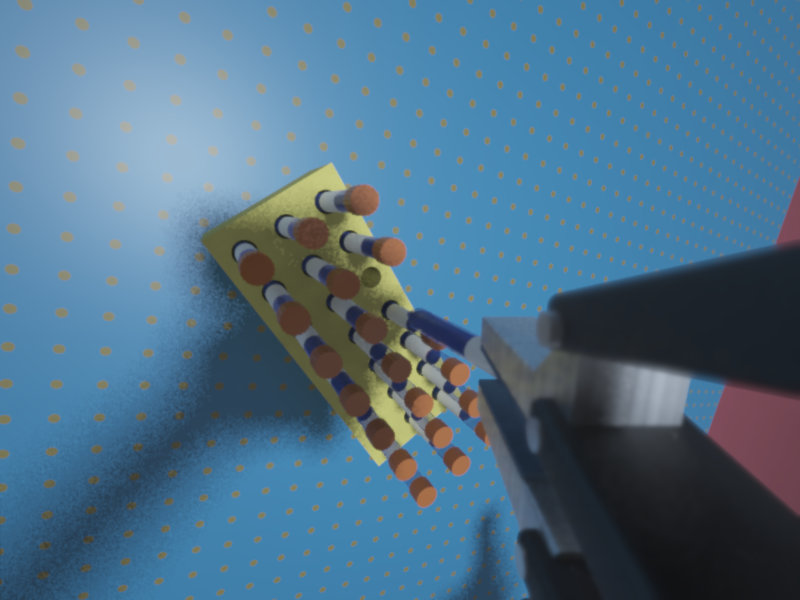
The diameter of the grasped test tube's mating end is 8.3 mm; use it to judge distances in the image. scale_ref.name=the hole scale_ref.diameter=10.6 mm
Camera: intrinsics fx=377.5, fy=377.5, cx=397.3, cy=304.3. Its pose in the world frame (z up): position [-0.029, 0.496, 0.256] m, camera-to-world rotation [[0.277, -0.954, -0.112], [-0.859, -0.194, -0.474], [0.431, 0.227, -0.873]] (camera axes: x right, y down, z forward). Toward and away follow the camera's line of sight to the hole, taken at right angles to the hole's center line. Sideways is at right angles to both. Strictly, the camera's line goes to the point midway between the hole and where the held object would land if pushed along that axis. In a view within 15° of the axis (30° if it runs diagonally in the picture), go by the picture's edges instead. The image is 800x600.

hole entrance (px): (371, 277)
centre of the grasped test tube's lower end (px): (409, 313)
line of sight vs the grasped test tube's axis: 31°
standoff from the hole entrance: 42.8 mm
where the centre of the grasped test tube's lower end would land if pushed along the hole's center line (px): (369, 292)
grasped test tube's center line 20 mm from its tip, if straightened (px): (435, 327)
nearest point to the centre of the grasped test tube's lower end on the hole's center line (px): (412, 295)

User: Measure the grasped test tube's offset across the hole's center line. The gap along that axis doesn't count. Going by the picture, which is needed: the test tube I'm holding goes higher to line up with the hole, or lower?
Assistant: higher

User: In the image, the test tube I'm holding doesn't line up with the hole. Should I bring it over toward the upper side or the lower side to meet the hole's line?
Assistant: upper

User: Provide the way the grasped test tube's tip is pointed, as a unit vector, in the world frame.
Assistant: [0.00, 0.00, -1.00]

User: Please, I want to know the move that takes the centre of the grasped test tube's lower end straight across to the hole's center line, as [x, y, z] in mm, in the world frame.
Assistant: [7.2, 1.2, 0.0]

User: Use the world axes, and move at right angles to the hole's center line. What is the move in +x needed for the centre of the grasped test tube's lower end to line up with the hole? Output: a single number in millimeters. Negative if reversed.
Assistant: 7.2

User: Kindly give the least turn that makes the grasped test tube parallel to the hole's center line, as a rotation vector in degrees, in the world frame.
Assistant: [0, 0, 0]
